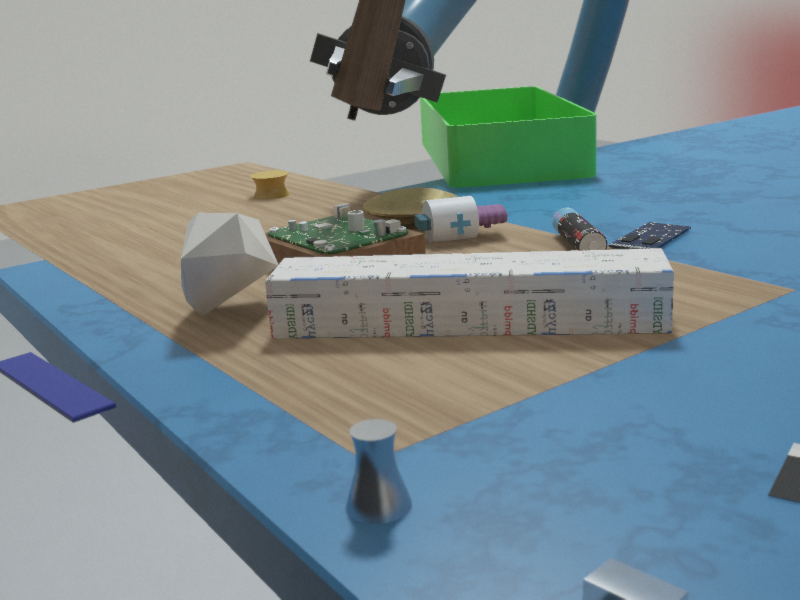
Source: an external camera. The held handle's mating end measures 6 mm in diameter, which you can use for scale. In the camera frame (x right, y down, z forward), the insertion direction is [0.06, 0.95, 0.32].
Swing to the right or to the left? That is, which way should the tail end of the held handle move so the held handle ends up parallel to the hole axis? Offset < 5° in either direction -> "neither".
Left
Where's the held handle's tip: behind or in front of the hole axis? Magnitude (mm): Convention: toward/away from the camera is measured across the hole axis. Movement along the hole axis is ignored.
Can't tell exactly from this view: somewhere between 1.0 mm in front and 11.0 mm behind. A closer look or another angle would help.
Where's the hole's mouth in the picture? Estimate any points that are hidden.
(355, 212)
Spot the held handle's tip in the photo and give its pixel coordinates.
(351, 119)
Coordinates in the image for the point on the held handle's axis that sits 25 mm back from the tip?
(361, 79)
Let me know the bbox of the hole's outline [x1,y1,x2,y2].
[349, 210, 361, 213]
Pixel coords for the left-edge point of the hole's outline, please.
(349, 212)
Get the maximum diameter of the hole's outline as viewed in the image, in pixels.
12
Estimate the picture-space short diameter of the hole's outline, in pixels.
3
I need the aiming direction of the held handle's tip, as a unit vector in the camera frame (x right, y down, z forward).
[-0.27, 0.91, 0.30]
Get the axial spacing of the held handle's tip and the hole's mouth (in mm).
57.0
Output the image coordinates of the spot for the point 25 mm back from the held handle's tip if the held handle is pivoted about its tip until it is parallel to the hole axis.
(348, 77)
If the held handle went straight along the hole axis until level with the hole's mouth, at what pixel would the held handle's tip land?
(358, 209)
